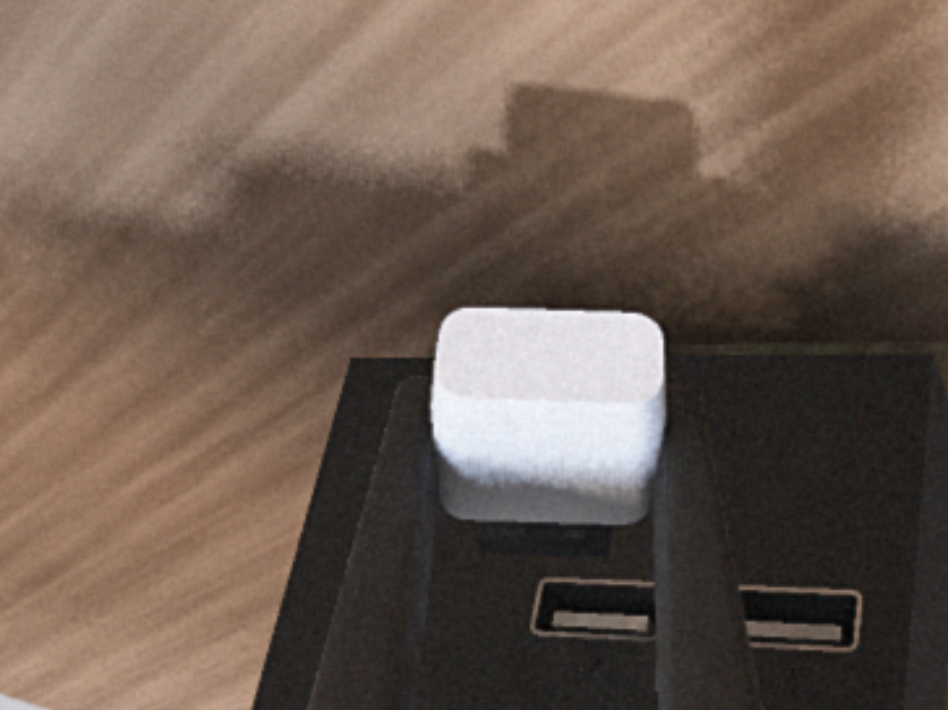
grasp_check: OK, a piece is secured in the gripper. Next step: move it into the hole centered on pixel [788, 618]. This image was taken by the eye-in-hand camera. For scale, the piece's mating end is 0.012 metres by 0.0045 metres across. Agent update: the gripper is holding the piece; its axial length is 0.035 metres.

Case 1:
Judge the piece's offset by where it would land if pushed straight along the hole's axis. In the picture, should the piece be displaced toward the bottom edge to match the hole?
Yes
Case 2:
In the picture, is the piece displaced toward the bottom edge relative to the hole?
No
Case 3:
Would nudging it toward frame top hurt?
Yes
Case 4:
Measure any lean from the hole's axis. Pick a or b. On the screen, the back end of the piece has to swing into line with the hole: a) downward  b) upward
b
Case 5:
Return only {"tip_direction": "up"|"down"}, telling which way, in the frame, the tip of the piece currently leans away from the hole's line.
{"tip_direction": "up"}
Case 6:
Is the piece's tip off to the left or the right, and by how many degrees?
The left, 21°
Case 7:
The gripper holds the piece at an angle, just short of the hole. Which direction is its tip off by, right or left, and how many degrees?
Left, 21 degrees
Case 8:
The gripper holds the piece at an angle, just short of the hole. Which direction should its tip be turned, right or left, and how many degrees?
Right, 21 degrees
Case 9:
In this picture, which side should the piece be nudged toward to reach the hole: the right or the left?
It should be nudged toward the right.
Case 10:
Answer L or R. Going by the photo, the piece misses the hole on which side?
L
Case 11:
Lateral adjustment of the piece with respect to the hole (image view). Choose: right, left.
Right
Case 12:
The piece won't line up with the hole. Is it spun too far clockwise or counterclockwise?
It's spun 9° too far counterclockwise.
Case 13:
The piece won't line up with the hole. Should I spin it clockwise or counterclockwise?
Spin it 9° clockwise.
